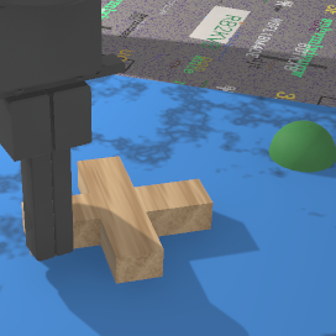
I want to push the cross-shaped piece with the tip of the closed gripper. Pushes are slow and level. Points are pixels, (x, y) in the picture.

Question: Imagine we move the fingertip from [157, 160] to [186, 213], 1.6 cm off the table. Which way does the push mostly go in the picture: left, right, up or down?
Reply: down

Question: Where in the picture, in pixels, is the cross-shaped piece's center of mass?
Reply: [117, 215]

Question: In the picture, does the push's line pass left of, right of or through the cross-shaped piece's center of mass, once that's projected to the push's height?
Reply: Right of it

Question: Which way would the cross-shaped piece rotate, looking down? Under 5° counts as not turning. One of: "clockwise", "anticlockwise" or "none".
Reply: clockwise
